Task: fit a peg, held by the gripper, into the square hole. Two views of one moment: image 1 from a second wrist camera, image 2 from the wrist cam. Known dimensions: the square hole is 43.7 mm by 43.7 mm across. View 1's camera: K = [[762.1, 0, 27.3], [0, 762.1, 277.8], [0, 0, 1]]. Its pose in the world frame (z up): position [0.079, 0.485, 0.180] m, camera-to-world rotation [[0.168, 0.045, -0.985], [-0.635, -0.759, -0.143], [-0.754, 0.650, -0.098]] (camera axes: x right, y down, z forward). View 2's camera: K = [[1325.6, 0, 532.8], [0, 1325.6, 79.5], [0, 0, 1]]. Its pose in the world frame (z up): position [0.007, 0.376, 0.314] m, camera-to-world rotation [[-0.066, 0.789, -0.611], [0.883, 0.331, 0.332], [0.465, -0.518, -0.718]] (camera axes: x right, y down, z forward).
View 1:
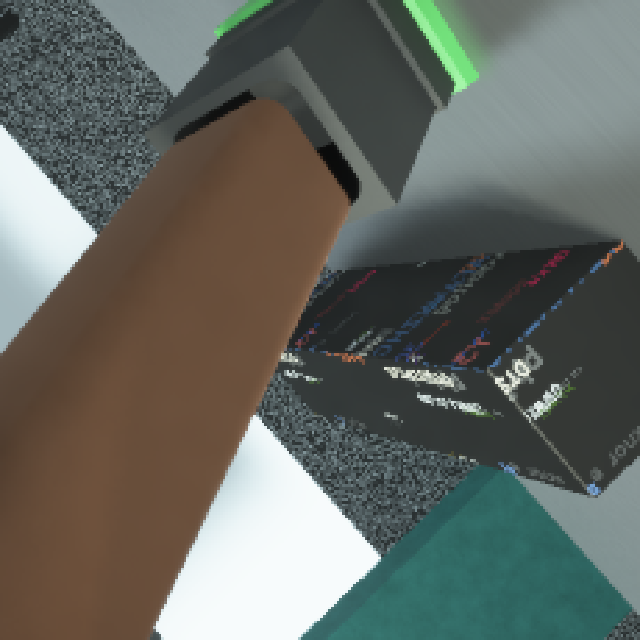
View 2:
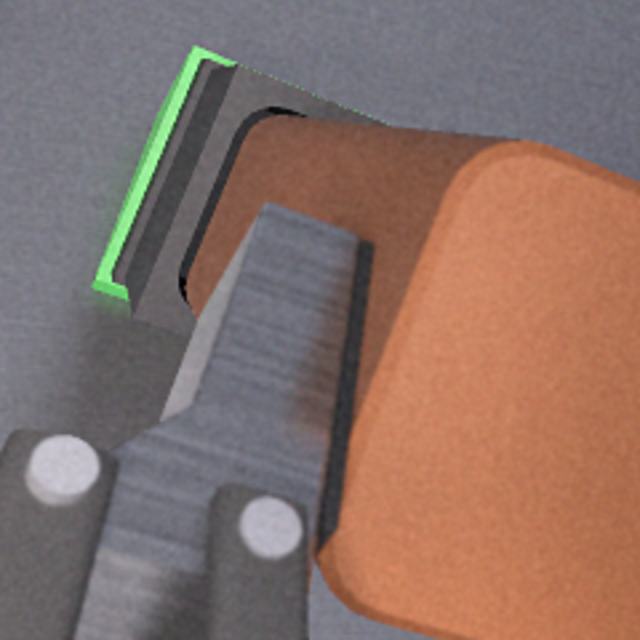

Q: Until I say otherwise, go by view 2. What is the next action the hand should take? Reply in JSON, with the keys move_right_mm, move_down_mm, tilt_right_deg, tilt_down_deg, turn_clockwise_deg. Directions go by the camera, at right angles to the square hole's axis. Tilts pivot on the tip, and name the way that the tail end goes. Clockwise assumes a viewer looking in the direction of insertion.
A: {"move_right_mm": 0.2, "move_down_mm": -0.5, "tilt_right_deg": 0, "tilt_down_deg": 0, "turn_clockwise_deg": 0}
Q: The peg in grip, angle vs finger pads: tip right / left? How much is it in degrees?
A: 0°
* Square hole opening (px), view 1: [261, 166]
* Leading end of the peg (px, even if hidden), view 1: [253, 181]
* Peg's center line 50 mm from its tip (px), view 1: [185, 288]
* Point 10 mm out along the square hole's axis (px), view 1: [250, 184]
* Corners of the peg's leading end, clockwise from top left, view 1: [162, 154], [272, 92], [355, 211], [237, 255]
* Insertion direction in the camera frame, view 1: [0.51, -0.59, 0.62]
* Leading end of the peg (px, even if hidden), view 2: [318, 243]
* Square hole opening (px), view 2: [312, 235]
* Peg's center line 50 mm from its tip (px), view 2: [370, 276]
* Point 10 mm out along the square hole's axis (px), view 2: [320, 241]
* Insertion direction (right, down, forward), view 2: [-0.32, 0.01, 0.95]
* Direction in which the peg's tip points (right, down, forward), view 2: [-0.32, 0.01, 0.95]
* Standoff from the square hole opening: 8.6 mm
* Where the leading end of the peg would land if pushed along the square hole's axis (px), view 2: [310, 238]
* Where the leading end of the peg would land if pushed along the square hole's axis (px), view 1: [263, 166]
